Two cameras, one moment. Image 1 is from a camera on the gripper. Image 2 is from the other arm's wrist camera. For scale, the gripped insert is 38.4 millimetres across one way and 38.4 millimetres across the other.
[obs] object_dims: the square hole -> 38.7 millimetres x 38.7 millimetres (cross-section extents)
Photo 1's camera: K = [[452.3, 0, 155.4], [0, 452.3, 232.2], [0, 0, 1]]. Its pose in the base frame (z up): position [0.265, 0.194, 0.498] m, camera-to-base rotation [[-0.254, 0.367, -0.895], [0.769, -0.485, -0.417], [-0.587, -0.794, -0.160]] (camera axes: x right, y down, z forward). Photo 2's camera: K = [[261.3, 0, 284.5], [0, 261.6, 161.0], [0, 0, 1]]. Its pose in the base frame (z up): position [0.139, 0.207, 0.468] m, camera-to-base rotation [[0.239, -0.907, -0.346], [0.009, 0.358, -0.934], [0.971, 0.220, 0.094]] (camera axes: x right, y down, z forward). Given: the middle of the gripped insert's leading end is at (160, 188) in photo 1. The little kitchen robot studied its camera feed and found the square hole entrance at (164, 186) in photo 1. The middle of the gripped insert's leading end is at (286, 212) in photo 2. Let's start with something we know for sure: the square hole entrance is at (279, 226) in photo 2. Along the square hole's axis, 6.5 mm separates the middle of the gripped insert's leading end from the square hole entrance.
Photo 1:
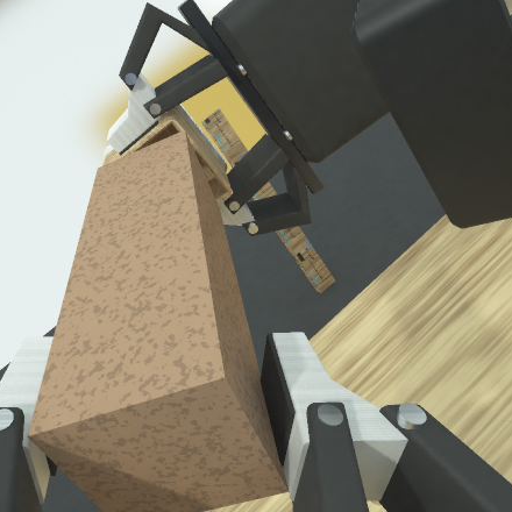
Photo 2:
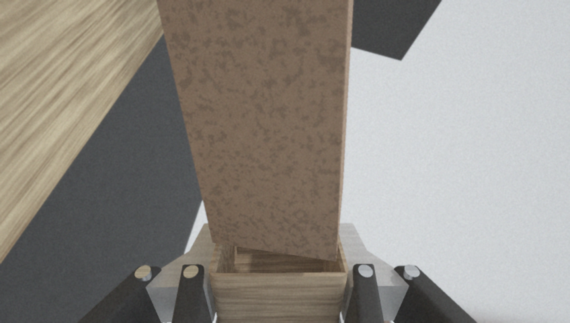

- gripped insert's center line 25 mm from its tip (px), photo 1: (160, 219)
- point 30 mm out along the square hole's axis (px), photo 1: (164, 217)
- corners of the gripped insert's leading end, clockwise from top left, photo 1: (97, 168), (185, 129), (219, 208), (138, 240)
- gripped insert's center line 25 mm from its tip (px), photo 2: (282, 148)
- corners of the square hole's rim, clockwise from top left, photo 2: (234, 196), (323, 196), (341, 270), (215, 270)
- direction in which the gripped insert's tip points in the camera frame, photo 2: [0.05, 0.89, 0.44]
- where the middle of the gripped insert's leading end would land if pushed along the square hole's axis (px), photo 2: (285, 226)
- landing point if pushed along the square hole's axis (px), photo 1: (160, 183)
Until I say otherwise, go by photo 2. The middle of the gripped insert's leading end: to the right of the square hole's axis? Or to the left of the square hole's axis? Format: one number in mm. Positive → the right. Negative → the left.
2.5
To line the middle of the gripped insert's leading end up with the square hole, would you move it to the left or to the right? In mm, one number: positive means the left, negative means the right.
2.5
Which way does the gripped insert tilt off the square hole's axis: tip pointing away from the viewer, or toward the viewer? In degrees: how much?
toward, 1°
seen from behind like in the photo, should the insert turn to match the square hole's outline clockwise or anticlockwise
anticlockwise
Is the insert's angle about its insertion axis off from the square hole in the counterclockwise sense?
No.
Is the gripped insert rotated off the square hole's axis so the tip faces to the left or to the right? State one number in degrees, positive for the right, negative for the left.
4
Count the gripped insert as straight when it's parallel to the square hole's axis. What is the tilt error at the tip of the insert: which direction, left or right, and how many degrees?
Right, 4°
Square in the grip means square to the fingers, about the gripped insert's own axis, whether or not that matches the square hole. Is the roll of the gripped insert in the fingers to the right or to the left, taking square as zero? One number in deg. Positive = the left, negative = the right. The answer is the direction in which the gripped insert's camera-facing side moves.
-23
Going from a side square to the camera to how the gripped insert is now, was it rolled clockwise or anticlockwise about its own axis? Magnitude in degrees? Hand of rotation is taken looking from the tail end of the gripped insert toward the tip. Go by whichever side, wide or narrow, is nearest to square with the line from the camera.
clockwise, 16°
